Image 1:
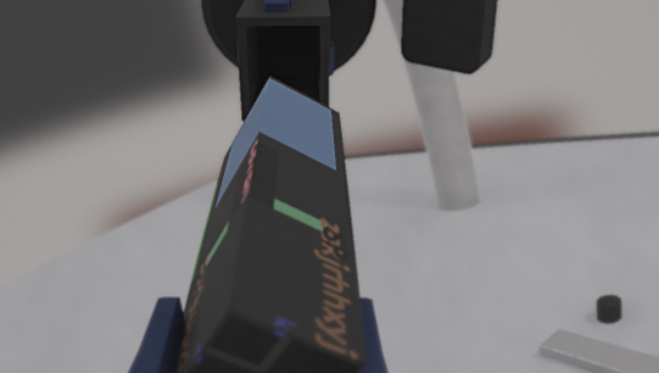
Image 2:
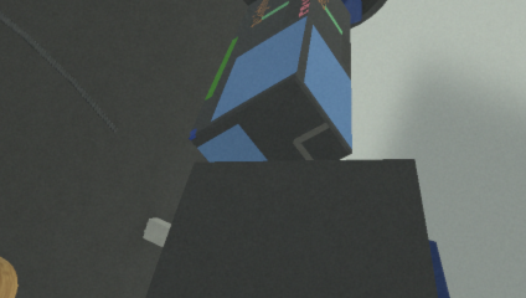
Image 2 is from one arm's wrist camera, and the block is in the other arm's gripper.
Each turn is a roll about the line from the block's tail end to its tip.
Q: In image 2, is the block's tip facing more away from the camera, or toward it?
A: Toward

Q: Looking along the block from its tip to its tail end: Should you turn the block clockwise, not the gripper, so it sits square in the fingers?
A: Yes

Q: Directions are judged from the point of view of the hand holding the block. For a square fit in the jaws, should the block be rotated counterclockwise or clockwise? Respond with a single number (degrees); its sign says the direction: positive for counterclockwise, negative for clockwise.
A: 30
